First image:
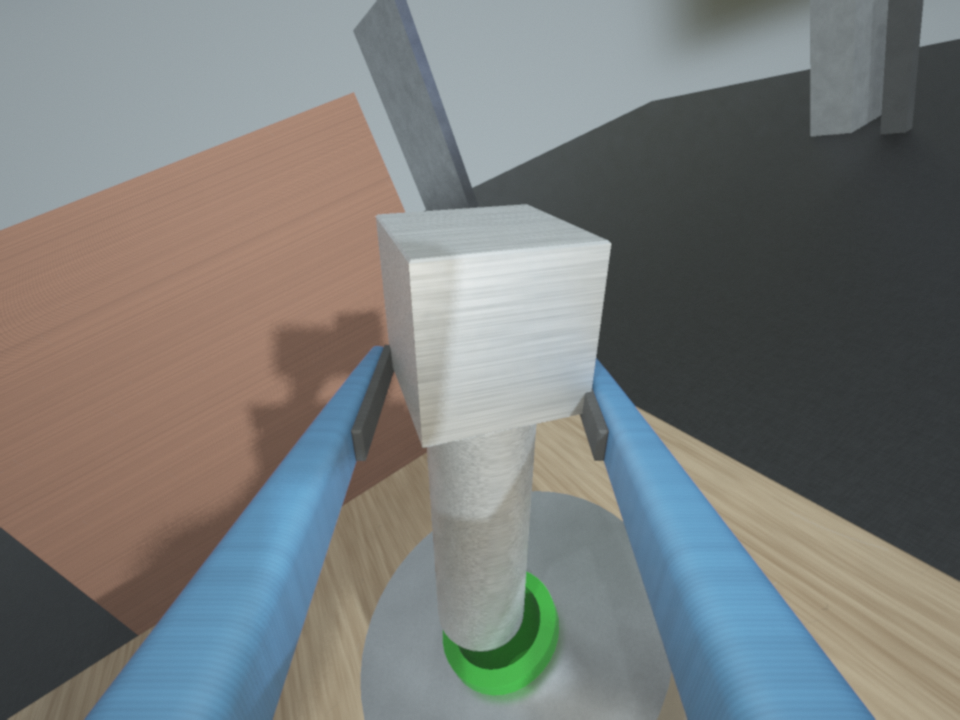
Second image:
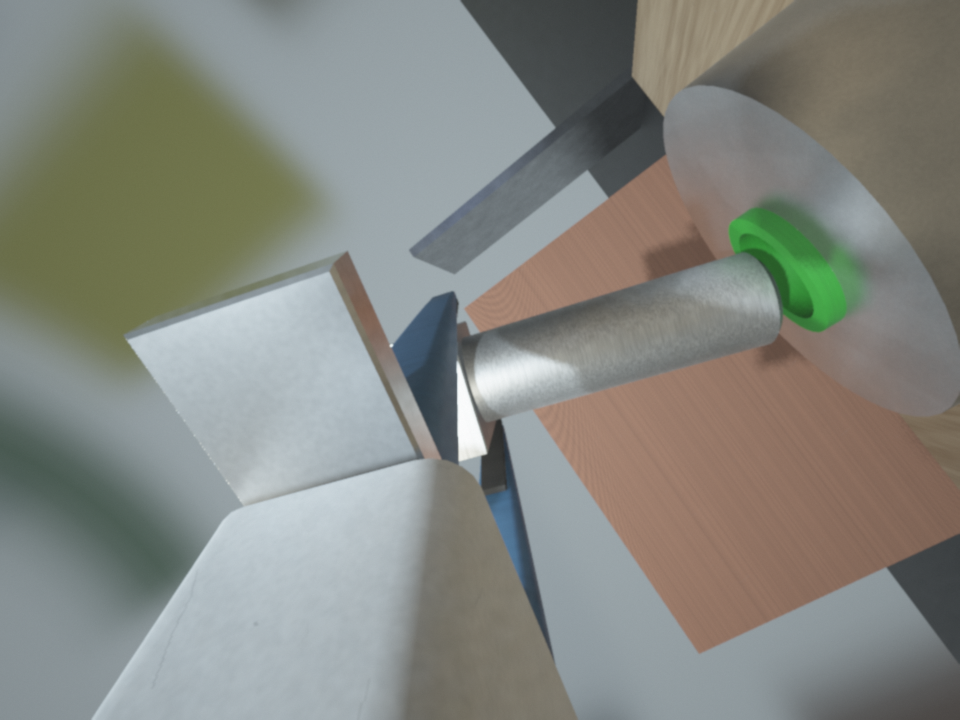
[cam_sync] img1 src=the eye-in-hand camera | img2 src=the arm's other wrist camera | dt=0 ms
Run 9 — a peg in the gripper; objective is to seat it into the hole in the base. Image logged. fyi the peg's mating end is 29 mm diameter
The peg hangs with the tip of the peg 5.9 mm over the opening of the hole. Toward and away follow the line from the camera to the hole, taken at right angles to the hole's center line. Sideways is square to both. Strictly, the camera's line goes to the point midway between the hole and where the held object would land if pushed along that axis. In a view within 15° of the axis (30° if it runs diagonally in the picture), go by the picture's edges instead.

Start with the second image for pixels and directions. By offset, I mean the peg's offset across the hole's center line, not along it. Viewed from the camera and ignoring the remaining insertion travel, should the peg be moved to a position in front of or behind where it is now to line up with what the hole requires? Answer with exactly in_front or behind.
in_front

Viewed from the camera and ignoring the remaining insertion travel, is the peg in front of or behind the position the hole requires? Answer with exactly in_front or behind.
behind

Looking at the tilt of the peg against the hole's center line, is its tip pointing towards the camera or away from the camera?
Away

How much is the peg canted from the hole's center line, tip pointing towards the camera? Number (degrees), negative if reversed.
-10

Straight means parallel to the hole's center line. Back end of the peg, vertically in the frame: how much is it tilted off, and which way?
17°, up

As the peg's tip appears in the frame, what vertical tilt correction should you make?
Tip tilted up
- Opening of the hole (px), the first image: (497, 621)
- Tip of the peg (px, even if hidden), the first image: (480, 611)
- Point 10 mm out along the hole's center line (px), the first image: (487, 605)
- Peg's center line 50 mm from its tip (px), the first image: (480, 504)
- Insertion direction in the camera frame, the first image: [0.34, 0.81, 0.48]
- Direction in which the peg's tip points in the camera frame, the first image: [0.00, 0.88, 0.48]
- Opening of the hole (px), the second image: (774, 276)
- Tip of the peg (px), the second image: (759, 297)
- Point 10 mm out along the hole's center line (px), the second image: (743, 296)
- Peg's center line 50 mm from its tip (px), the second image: (597, 344)
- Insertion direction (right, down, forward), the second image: [0.79, -0.57, -0.24]
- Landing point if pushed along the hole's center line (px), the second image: (777, 285)
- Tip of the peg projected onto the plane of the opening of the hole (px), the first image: (486, 620)

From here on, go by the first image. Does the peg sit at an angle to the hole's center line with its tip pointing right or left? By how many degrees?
Left, 18°

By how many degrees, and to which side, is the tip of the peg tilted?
18° to the left
